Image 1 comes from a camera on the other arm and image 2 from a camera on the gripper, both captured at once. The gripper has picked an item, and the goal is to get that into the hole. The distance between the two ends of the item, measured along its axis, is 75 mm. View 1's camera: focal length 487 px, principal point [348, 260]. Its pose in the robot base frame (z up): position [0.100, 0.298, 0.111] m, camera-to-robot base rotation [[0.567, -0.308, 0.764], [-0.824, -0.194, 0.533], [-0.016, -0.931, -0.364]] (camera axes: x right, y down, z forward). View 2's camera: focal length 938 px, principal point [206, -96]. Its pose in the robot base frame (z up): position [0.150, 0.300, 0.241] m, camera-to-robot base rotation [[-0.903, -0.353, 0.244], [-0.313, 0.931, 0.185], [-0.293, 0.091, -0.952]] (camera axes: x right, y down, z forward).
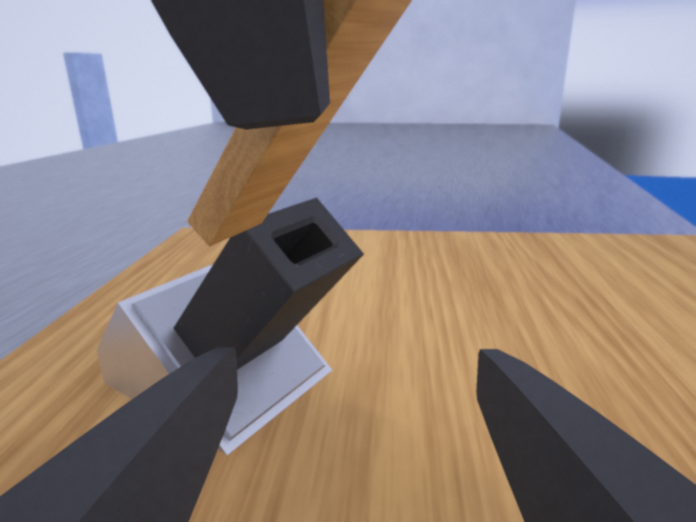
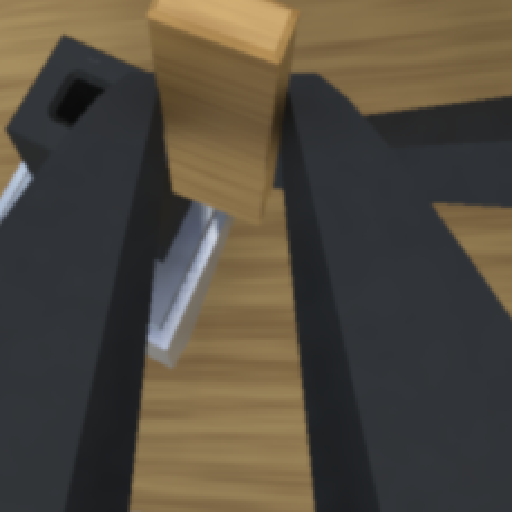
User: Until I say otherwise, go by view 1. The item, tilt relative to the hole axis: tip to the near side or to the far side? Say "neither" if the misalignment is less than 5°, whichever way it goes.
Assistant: neither
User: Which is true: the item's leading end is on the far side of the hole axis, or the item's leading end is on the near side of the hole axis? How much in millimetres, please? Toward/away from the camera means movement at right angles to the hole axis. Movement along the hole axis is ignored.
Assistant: Near side, 25.1 mm
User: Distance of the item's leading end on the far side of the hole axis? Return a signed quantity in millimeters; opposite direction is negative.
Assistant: -25.1
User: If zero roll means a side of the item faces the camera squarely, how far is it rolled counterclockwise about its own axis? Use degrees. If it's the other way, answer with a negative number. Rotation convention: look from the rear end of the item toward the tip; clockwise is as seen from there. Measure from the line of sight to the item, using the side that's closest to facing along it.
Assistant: -27
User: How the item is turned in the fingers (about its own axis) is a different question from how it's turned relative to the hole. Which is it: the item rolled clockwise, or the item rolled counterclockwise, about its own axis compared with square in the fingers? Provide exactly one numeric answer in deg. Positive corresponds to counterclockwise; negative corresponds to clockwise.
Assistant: -21
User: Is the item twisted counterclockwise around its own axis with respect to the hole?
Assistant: Yes
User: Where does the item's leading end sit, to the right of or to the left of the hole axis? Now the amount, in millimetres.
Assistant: Left, 18.8 mm
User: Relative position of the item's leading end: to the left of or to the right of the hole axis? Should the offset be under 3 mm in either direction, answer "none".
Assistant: Left
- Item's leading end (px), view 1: [225, 224]
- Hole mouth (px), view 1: [307, 239]
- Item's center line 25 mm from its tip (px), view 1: [273, 144]
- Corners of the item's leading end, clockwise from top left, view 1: [188, 224], [240, 204], [258, 224], [207, 246]
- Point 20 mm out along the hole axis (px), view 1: [343, 193]
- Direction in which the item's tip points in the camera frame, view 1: [-0.53, 0.57, 0.62]
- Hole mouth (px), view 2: [103, 111]
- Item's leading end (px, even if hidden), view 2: [222, 190]
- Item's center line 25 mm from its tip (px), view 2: [222, 146]
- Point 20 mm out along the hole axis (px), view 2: [92, 73]
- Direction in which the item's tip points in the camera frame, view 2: [0.01, 0.55, 0.84]
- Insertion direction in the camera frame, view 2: [0.01, 0.55, 0.84]
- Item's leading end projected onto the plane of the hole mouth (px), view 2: [222, 206]
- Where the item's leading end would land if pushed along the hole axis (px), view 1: [208, 251]
